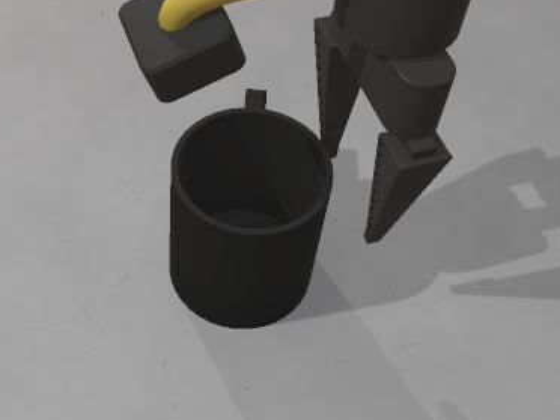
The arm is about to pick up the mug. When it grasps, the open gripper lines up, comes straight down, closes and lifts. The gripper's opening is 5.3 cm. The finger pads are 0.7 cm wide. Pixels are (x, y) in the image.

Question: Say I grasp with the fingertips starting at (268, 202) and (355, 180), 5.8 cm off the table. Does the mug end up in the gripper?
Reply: Yes
